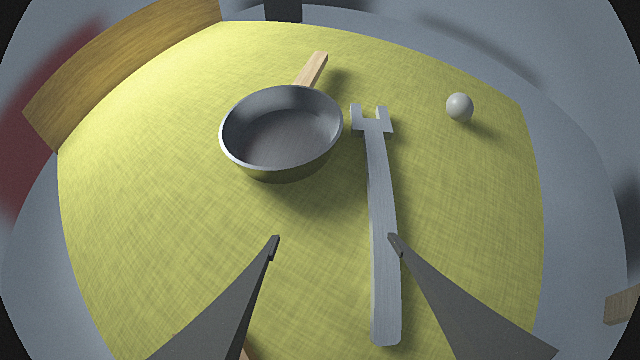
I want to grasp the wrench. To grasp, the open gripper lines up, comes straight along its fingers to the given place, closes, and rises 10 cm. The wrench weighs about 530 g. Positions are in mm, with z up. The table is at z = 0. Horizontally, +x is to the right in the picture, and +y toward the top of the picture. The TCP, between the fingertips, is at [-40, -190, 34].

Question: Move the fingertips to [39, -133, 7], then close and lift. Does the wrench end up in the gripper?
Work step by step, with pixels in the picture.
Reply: Open fingertips: [378, 184] and [443, 183]
Their height above the table: 7 mm
Way in: a finger hits the wrench at [379, 188].
Answer: No

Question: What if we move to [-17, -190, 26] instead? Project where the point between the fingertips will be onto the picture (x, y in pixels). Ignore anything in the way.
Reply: [367, 240]

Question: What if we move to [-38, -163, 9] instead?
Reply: [333, 214]

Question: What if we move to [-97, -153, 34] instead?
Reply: [255, 188]

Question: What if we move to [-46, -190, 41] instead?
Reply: [325, 234]

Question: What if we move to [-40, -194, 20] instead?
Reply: [333, 248]

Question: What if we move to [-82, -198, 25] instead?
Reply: [271, 251]

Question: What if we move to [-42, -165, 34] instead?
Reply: [330, 203]

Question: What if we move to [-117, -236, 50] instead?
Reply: [201, 297]
